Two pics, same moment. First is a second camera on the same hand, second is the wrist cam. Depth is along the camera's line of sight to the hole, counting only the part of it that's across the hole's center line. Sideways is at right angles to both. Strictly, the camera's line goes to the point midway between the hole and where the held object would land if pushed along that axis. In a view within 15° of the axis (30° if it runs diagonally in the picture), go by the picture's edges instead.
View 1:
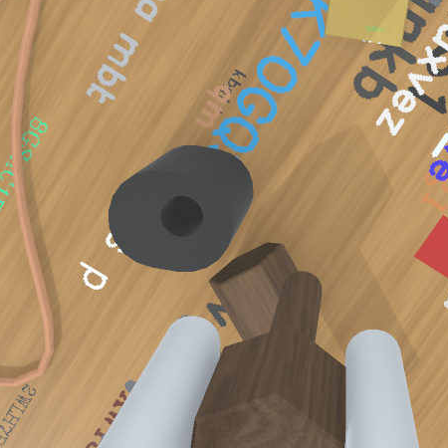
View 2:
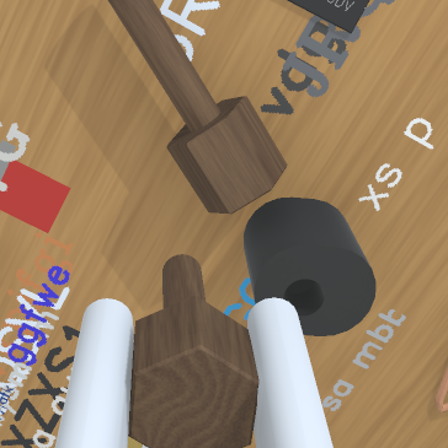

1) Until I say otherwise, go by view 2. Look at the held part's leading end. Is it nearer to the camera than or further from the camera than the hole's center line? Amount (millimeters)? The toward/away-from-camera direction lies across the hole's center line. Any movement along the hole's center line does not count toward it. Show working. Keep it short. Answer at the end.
View 2: tip at (181, 272), hole at (303, 297)
View 1: tip at (302, 289), hole at (181, 216)
Let g be the gap along the axis, d the offset away from view 2's camera, and s the offset to the right in view 2
s ≈ -27.1 mm
In view 2 it looks -14.1 mm out along the axis: 0.44 g + 0.89 d + 0.13 s = -14.1
In view 1 it looks -4.8 mm out along the axis: 0.34 g - 0.61 d + 0.71 s = -4.8
Solving: g = 11.2 mm, d = -17.4 mm
=> nearer, 17.4 mm
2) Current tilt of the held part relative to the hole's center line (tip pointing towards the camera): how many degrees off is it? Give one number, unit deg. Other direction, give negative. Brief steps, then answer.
Tip at (181, 272)
50 mm back along its center line: (190, 373)
If it were straight, that would be at (184, 381)
The difference has a component of 7.3 px nearer to the camera
At about 4.89 px/mm, that's 7.3 / 4.89 = 1.5 mm
Its tail end leans asin(1.5 / 50) = 2° that way, so its tip points further from the camera
=> -2
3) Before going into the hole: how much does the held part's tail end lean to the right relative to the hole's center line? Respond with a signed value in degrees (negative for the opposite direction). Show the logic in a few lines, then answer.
Tip at (181, 272)
50 mm back along its center line: (190, 373)
If it were straight, that would be at (184, 381)
The difference has a component of 7.1 px to the right
At about 5.6 px/mm, that's 7.1 / 5.6 = 1.3 mm
Its tail end leans asin(1.3 / 50) = 1° that way, so its tip points to the left
=> 1
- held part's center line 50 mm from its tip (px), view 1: (274, 416)
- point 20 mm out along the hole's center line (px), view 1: (159, 241)
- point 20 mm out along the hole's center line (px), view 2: (315, 334)
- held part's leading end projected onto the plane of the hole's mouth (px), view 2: (181, 254)
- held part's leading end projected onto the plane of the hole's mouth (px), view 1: (305, 272)
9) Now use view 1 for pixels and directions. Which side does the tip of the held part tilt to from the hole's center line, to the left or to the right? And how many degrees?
0°
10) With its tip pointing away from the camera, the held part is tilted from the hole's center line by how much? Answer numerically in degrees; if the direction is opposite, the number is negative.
-2
